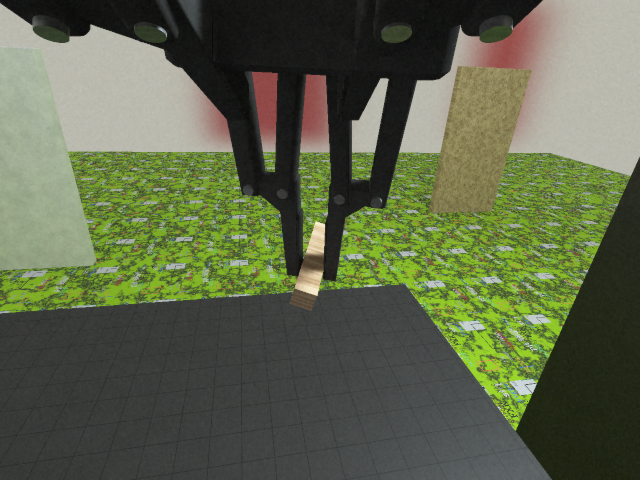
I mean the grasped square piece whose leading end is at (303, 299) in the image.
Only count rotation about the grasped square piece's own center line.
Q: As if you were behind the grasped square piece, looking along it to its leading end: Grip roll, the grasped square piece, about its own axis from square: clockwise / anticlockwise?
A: anticlockwise
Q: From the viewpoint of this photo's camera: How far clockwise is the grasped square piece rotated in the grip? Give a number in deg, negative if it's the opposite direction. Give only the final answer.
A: 15
